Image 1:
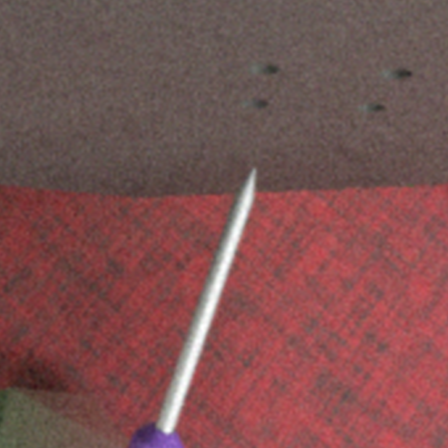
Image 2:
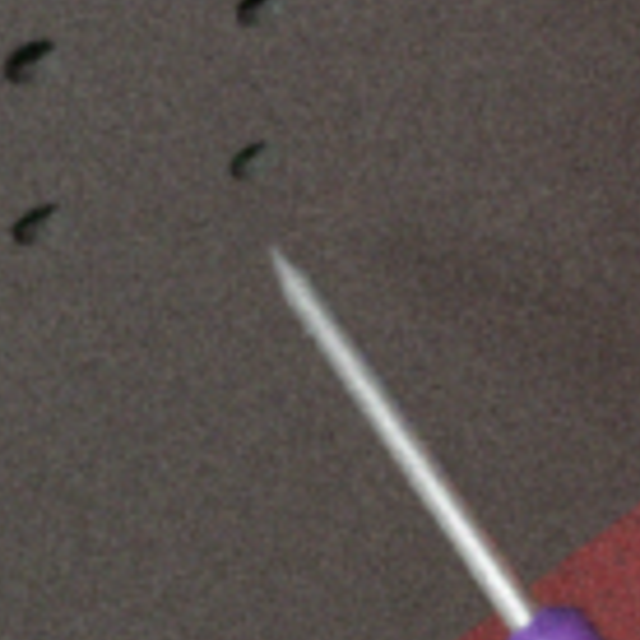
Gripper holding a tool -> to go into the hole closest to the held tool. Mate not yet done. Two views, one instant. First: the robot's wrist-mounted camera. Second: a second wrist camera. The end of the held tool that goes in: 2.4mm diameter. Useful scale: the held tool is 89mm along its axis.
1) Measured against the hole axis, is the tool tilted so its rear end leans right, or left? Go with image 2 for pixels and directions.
Right
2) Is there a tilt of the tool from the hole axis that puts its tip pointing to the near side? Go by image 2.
Yes
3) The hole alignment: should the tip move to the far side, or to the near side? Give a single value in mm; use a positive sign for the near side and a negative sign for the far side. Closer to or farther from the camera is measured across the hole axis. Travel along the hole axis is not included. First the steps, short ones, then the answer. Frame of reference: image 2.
Image 2: tip at (272, 247), hole at (254, 161)
Image 1: tip at (254, 168), hole at (253, 104)
Let g be the gap along the axis, d the offset away from image 2's camera, and s the offset to the right in image 2
s ≈ -1.7 mm
In image 2 it looks 6.2 mm out along the axis: 0.76 g + 0.65 d + 0.01 s = 6.2
In image 1 it looks 0.2 mm across the axis (right is positive): -0.96 d + 0.28 s = 0.2
Solving: g = 8.8 mm, d = -0.7 mm
Answer: -0.7
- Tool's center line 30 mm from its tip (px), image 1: (169, 411)
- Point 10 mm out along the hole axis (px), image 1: (252, 181)
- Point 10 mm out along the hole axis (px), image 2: (303, 251)
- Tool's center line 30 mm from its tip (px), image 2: (512, 596)
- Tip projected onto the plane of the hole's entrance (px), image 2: (230, 168)
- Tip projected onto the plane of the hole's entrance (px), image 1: (255, 100)
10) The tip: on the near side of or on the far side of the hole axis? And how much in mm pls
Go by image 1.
Near side, 1.9 mm
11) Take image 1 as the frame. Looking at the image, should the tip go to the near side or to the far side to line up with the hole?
Far side
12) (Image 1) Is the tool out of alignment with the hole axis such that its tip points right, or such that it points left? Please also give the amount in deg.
Right, 19°
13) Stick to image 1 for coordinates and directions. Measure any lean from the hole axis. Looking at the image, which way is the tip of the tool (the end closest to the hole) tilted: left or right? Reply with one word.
right
